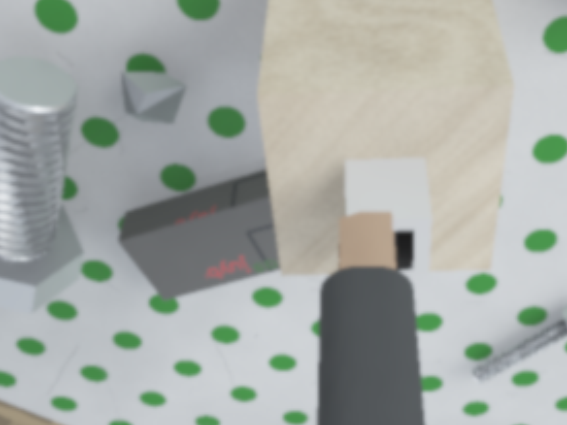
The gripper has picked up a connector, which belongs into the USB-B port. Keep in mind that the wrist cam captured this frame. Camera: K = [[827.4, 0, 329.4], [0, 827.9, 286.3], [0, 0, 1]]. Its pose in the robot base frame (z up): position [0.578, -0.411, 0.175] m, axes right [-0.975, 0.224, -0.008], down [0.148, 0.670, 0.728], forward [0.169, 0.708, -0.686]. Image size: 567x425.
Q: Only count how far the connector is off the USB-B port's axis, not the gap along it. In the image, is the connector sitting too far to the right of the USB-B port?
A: No

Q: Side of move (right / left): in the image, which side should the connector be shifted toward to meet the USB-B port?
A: Right

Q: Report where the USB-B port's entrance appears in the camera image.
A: [388, 251]

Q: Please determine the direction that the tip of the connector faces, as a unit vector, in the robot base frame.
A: [0.00, 0.00, -1.00]

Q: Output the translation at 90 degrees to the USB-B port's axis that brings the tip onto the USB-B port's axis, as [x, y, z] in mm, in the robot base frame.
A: [-1.8, 11.2, 0.0]

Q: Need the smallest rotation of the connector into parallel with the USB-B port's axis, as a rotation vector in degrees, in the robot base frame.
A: [0, 0, 0]

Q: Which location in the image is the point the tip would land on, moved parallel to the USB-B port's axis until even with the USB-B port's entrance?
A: [363, 199]

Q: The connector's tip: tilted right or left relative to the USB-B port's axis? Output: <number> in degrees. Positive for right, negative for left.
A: 0

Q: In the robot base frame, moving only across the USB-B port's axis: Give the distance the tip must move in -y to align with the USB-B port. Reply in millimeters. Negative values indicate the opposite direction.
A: -11.2

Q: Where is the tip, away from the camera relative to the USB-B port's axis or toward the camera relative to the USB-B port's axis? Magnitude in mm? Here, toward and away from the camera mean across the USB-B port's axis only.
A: Toward, 10.8 mm

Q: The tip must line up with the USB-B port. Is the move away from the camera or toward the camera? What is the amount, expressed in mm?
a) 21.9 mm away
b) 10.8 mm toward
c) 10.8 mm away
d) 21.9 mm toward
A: c

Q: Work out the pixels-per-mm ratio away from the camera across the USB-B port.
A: 4.6

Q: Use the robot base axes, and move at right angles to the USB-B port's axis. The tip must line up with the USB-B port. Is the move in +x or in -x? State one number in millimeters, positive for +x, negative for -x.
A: -1.8

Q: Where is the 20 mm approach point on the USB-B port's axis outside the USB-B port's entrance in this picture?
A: [394, 351]

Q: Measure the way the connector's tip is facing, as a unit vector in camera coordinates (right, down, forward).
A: [0.01, -0.73, 0.69]
